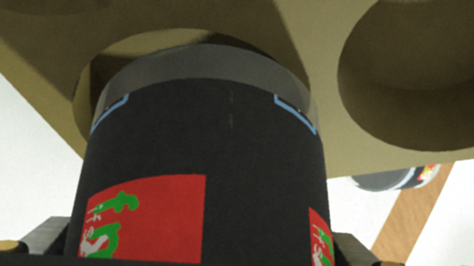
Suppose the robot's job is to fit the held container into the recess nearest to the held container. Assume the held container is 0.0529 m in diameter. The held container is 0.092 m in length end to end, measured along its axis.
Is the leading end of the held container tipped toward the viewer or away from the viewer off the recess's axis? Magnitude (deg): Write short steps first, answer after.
If it were straight, the held container would be seen about 48° from end-on
It's seen about 48° from end-on
Its rear end leans 48 - 48 = 0°
Answer: 0°
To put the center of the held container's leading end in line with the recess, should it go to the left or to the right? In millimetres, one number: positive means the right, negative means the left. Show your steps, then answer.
Leading end at (207, 124), recess at (187, 121)
Gap along the axis ≈ 2.3 mm
Pushed straight in, it lands at (208, 118)
Its miss has a component of 20.6 px to the right
Scale that way ≈ 4.13 px/mm
Offset = 20.6 / 4.13 = 5.0 mm
Answer: -5.0
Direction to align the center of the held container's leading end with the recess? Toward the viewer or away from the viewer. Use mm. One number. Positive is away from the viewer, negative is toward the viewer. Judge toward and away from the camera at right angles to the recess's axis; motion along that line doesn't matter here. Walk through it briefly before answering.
Leading end at (207, 124), recess at (187, 121)
Gap along the axis ≈ 2.3 mm
Pushed straight in, it lands at (208, 118)
Its miss has a component of 5.1 px toward the viewer
Scale that way ≈ 2.74 px/mm
Offset = 5.1 / 2.74 = 1.9 mm
Answer: 1.9
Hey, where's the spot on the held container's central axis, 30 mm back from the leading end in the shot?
(200, 234)
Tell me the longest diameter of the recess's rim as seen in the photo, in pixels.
233 px
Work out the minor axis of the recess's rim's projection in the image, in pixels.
157 px
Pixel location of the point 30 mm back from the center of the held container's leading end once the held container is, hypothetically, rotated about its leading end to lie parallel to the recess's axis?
(200, 234)
